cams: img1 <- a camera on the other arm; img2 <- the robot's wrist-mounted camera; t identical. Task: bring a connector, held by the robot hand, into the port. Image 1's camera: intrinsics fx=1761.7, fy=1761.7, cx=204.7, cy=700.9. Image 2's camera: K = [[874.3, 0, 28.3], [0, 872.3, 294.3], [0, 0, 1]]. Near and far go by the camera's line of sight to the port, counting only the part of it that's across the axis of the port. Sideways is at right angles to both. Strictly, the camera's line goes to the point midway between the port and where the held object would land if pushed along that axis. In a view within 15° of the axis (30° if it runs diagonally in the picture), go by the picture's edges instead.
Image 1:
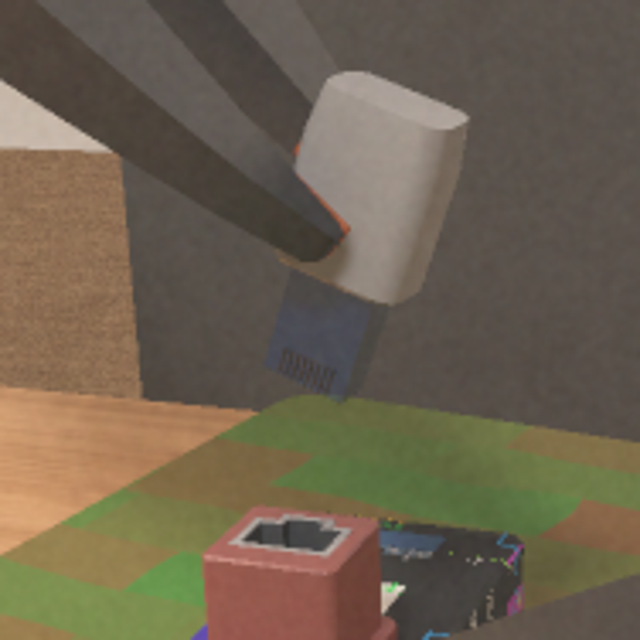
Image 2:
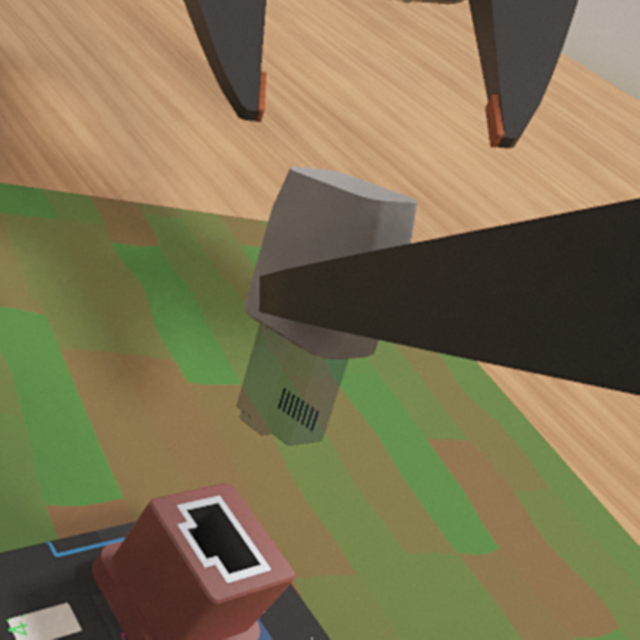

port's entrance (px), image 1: (291, 536)
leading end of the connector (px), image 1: (312, 379)
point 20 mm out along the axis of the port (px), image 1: (284, 396)
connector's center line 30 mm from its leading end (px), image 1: (380, 156)
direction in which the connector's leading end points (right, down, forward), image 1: [-0.23, 0.78, 0.58]
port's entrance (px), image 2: (223, 537)
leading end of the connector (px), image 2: (277, 424)
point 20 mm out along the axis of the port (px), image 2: (285, 457)
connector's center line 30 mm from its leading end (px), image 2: (336, 233)
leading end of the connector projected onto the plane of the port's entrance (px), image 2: (209, 516)
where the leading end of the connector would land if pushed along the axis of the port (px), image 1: (319, 540)
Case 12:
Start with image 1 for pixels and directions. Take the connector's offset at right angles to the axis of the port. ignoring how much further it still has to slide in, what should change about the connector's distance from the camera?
make it farther
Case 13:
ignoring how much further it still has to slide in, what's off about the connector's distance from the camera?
it's too close
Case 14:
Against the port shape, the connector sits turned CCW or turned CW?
CW
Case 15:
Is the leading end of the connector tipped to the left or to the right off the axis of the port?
left
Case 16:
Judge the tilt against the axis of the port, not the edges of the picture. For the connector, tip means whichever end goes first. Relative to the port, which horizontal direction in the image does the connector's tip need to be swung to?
Right
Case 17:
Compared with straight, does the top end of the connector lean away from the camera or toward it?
toward
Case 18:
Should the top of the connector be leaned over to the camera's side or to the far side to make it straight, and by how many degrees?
To the far side, 8 degrees.
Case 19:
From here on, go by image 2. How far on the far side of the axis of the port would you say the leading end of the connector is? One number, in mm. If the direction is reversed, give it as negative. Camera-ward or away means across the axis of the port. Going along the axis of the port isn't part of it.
+1.8
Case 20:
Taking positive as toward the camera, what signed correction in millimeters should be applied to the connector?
+1.8 mm
